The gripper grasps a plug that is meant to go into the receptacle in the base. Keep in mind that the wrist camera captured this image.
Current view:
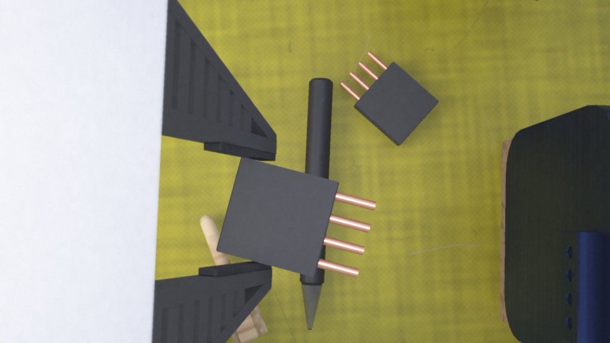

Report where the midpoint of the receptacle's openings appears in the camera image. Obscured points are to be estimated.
(568, 287)

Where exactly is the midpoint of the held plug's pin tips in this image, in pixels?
(366, 239)

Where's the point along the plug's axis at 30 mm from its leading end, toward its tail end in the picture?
(235, 205)

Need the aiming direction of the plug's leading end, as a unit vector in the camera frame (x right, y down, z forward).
[0.97, 0.25, -0.05]

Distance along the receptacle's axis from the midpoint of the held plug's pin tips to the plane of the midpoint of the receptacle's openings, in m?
0.0439 m

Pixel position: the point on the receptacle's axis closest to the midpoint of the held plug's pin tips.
(366, 281)

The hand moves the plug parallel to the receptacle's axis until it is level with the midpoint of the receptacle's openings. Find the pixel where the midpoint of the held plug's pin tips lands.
(564, 245)

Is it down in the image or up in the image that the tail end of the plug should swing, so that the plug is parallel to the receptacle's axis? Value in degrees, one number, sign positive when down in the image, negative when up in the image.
13

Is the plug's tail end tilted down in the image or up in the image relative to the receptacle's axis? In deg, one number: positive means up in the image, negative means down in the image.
13

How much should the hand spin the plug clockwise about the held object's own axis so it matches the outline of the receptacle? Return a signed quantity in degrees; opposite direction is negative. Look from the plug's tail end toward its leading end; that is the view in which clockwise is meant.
0

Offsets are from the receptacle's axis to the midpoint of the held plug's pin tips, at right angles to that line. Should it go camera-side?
Yes.

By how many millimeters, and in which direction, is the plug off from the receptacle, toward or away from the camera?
1.9 mm away from the camera
